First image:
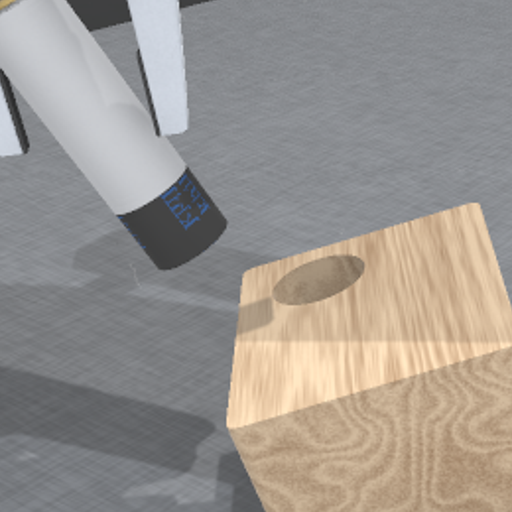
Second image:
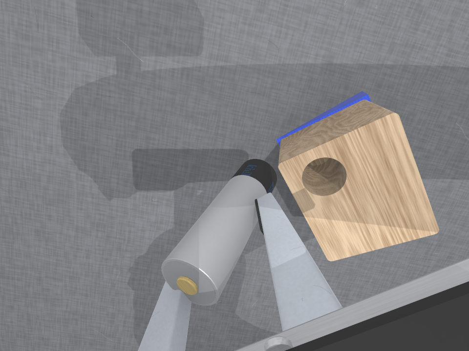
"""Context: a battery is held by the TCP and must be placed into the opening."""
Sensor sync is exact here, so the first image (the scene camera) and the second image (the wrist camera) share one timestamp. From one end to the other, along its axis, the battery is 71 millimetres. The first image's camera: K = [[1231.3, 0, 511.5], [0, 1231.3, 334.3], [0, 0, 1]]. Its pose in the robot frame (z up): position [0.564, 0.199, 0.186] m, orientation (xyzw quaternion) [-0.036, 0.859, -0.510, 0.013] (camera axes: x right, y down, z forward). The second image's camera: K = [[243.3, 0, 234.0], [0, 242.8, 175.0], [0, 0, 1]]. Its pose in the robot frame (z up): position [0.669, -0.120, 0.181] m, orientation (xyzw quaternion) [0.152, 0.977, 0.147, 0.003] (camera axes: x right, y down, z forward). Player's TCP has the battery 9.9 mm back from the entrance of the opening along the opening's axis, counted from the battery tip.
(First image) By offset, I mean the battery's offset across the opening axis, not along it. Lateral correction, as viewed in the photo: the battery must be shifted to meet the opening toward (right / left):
Right
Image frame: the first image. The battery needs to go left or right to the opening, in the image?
Right
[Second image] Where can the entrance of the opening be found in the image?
[323, 177]
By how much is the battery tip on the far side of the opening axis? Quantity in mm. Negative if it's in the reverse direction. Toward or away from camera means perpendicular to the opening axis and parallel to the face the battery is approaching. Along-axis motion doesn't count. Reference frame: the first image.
25.2
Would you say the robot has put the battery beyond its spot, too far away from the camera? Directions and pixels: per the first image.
Yes
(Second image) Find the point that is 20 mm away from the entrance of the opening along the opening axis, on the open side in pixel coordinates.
[329, 194]
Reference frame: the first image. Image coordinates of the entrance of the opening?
[318, 279]
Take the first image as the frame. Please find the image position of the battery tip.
[193, 244]
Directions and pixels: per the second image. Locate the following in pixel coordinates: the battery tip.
[258, 176]
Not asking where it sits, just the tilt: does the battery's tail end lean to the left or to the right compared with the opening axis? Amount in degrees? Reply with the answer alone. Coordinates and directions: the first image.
left, 13°
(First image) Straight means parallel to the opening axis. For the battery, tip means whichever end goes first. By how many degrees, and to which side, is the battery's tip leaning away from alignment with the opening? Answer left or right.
13 degrees, right
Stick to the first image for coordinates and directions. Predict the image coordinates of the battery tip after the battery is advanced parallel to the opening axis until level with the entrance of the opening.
[207, 278]
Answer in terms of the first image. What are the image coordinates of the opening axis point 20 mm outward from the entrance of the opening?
[290, 206]
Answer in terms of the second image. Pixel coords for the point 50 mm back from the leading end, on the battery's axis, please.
[216, 240]
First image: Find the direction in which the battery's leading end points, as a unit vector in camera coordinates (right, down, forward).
[0.47, 0.74, 0.48]
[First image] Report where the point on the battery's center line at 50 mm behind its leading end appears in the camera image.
[66, 77]
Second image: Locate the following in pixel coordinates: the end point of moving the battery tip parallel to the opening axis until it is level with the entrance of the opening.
[259, 169]
